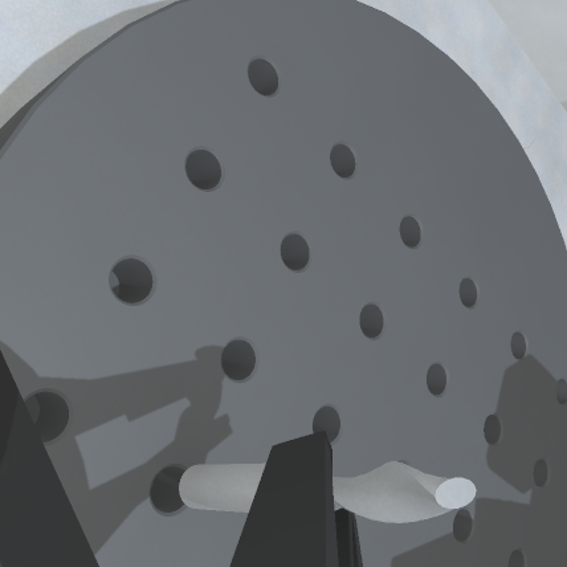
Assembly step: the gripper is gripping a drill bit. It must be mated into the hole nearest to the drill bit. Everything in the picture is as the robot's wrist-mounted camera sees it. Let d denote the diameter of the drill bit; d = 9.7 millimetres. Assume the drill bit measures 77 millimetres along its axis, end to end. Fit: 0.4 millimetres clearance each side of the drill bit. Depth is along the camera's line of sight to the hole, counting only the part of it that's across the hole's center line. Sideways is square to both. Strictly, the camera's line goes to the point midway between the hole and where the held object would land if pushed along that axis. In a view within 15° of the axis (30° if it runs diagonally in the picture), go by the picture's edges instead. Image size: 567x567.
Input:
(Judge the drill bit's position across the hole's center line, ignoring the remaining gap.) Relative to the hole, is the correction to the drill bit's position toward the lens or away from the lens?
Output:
Toward the lens
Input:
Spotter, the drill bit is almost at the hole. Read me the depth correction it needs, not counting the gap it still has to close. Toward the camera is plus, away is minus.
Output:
+2 mm
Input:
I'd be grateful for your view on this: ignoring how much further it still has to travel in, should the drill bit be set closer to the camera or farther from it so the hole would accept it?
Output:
closer
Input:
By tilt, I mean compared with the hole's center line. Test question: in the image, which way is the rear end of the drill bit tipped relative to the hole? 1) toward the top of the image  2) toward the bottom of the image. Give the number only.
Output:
1
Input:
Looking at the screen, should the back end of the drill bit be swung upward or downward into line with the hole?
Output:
downward
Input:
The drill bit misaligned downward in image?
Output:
No
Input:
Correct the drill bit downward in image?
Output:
Yes
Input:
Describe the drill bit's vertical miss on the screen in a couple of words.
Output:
Too far up
